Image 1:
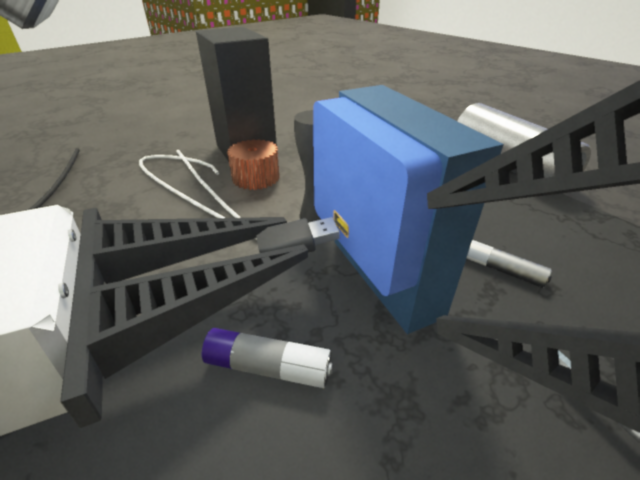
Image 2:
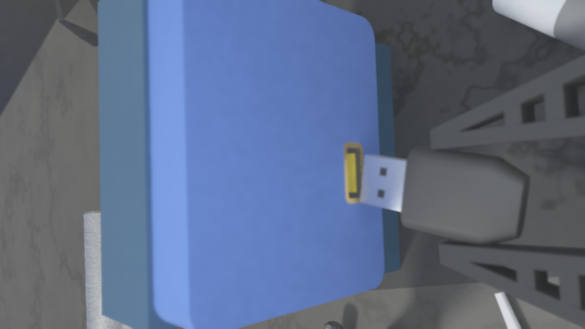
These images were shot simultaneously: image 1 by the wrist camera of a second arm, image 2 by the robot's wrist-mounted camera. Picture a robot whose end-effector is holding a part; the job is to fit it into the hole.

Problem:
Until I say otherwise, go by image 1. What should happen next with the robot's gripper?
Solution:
Tilt the part's tail end 14° toward the viewer, pivoting on its tip. Roll it 3° clockwise, as seen from its tail end. Shift the part 1.1 mm toward the top of the picture and 2.8 mm toward the viewer. Then slide it straight in.
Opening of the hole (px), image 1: [340, 223]
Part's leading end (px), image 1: [336, 227]
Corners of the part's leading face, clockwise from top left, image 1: [332, 216], [339, 230], [340, 238], [333, 224]
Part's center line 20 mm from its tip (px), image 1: [293, 238]
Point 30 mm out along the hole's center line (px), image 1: [278, 241]
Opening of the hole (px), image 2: [354, 172]
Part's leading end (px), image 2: [366, 178]
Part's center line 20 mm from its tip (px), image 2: [444, 192]
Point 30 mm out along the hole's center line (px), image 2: [472, 165]
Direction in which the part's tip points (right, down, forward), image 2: [-0.77, -0.14, 0.62]
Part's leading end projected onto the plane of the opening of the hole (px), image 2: [361, 178]
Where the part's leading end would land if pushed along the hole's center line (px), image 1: [339, 226]
